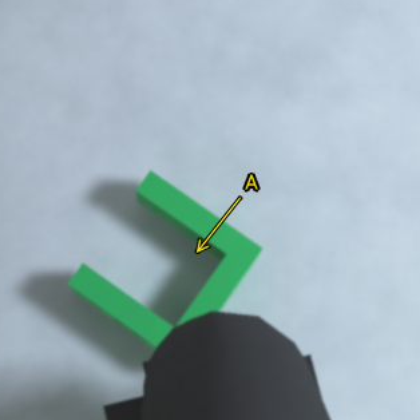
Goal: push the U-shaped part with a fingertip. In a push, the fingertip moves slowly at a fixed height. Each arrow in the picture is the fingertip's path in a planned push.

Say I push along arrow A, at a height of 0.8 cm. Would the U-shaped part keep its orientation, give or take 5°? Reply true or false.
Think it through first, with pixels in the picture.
The push goes from (240, 197) to (197, 251).
In the picture, it goes mostly down.
The center of mass is at (176, 277).
The push's line passes through the center of mass.
Pushing down, through the center of mass, slides it with almost no turn.
Answer: true
